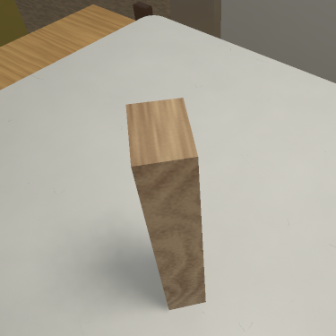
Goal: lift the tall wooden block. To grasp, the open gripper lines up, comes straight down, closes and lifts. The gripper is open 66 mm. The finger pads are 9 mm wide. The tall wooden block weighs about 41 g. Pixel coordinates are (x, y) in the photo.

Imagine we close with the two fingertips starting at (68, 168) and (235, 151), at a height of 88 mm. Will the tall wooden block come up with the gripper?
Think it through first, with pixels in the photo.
Way in: clear.
The fingers overlap it by 26 mm from their tips.
Width at the pads: 20 mm
Once gripped, the pads press on it head-on.
Weight: about 41 g
Center of mass: (174, 225), 13 mm horizontally from the middle of where it's gripped
The pads can hold that.
Answer: Yes.
